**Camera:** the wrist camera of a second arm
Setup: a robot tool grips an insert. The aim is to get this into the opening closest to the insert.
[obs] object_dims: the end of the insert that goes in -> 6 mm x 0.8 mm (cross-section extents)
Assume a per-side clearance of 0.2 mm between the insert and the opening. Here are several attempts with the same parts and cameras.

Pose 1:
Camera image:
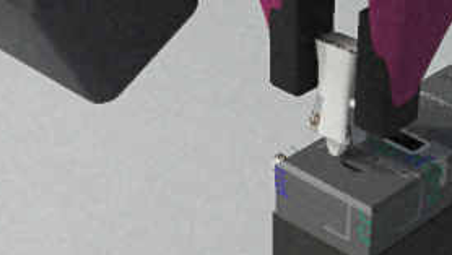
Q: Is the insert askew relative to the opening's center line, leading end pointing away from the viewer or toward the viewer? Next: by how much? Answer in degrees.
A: 8° toward
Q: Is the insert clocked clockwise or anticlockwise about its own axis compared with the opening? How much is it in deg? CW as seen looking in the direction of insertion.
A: 0°
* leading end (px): (333, 154)
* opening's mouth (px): (350, 167)

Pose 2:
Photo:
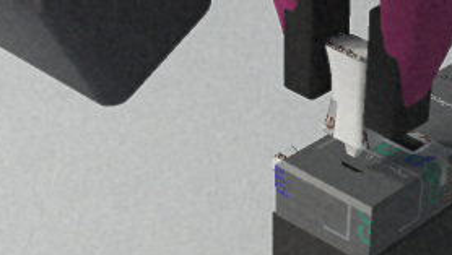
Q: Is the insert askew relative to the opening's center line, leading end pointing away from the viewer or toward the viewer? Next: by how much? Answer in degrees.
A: 0°
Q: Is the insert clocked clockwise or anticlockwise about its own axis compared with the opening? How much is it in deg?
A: 0°
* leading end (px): (351, 155)
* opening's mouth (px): (350, 167)

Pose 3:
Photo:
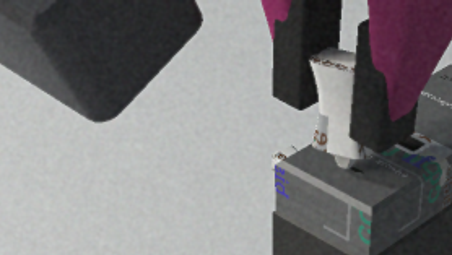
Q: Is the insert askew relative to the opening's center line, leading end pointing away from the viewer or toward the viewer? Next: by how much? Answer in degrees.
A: 1° toward
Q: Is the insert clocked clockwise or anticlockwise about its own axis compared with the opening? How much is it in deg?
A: 15° anticlockwise
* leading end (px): (343, 167)
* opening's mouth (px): (350, 167)

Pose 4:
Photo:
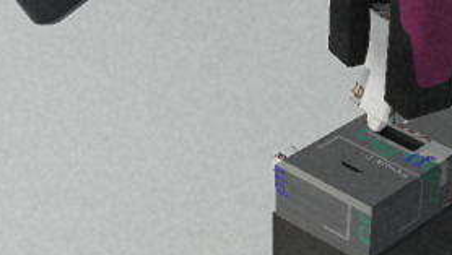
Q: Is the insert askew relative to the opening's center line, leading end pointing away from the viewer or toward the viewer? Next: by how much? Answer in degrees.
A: 2° toward
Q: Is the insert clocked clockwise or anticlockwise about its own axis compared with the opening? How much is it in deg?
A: 2° clockwise
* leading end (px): (372, 129)
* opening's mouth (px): (350, 167)

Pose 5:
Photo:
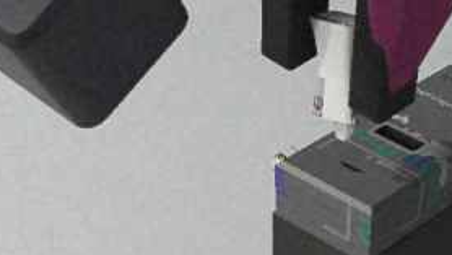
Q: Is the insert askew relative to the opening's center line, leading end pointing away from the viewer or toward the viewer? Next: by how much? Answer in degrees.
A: 11° toward
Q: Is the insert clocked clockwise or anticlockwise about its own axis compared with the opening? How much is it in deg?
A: 0°
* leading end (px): (341, 139)
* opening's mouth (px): (350, 167)
